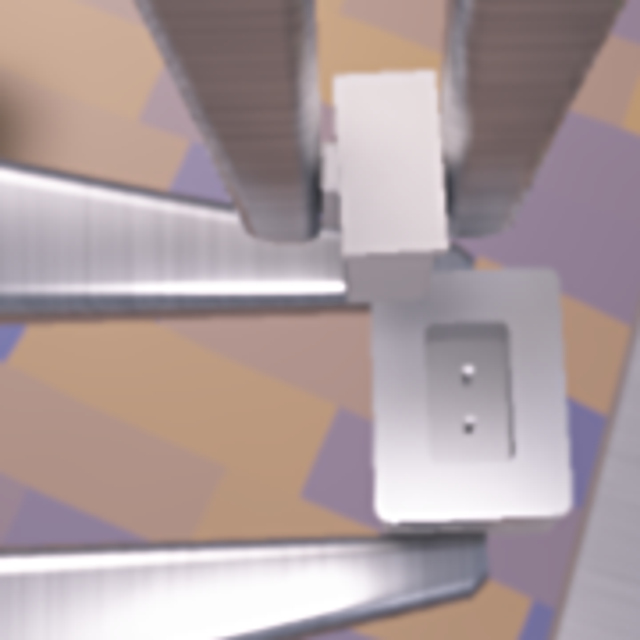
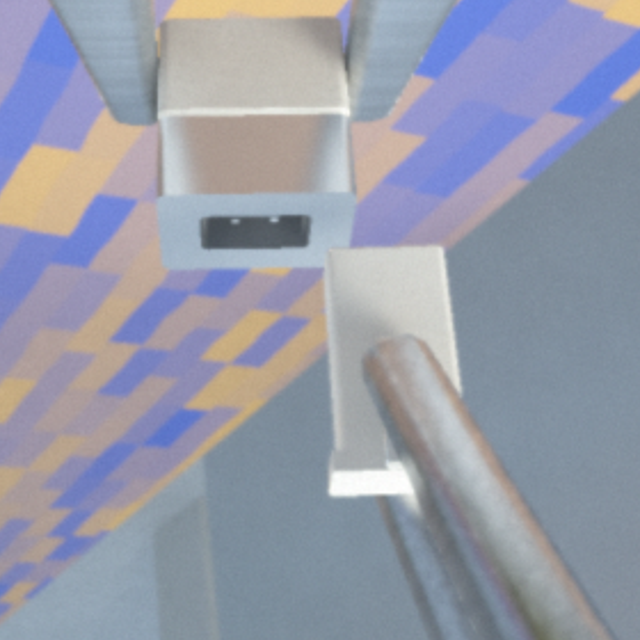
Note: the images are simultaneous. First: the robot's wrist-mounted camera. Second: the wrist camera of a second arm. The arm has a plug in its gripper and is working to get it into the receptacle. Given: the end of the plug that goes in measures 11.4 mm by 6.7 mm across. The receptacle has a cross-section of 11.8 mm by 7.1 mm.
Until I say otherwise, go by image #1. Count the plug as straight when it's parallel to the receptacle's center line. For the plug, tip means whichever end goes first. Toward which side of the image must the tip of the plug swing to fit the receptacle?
Right

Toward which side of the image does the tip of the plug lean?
Left

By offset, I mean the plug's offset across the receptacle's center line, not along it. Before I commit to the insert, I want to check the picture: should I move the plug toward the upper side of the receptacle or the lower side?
Move it toward the lower side in the picture.

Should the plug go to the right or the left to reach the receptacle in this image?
The right
